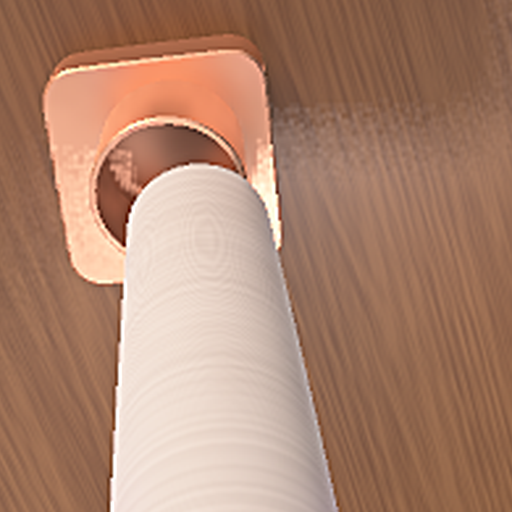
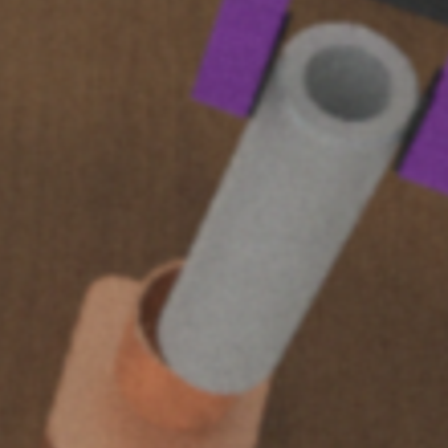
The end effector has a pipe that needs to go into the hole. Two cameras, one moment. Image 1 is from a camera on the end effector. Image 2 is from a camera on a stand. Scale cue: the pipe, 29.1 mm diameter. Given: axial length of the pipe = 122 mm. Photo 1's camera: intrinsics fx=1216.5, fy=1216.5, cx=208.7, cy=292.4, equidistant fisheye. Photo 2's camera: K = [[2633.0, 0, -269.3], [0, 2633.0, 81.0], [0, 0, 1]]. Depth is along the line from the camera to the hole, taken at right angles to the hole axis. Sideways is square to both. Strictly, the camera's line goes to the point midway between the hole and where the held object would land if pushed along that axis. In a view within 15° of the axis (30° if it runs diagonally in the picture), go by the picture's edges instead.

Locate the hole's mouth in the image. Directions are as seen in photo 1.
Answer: [168, 194]

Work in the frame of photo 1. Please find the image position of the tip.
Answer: [199, 232]

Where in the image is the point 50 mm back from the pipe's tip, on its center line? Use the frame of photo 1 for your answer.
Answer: [208, 344]

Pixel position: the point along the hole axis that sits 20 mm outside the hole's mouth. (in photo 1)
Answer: [165, 230]

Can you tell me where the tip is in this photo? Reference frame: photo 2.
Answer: [219, 338]

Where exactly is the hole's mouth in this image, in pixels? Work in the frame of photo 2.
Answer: [199, 318]

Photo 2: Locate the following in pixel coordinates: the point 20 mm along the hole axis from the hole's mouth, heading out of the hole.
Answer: [213, 281]

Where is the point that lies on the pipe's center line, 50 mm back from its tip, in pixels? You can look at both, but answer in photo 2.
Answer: [266, 244]

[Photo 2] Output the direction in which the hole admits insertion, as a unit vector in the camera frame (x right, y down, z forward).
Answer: [-0.02, 0.52, 0.85]

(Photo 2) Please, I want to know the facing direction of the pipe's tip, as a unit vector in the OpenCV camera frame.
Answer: [-0.06, 0.51, 0.86]

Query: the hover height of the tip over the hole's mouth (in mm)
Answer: 5.8 mm

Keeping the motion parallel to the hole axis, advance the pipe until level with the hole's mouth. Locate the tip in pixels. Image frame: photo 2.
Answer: [214, 348]

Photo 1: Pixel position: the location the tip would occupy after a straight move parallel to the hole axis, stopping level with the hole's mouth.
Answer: [199, 222]

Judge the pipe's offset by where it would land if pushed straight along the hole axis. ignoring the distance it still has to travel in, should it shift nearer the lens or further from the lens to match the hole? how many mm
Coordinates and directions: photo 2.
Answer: further from the lens, 6.2 mm

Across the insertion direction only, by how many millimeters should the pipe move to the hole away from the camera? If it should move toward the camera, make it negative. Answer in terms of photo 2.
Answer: +6.2 mm

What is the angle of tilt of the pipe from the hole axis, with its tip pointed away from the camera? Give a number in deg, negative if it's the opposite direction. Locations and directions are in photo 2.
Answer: 0

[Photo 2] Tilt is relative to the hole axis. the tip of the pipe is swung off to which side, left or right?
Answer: left

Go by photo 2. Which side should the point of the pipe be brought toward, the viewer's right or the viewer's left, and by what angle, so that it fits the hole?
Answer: The viewer's right, 2°

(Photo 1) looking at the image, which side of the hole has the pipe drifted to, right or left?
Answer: right

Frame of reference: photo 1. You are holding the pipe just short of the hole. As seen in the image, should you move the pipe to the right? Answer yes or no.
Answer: No

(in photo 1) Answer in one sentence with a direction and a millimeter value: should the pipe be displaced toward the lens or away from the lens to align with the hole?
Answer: It should be displaced 5.8 mm toward the lens.

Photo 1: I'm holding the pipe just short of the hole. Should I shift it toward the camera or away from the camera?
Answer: I should shift it toward the camera.
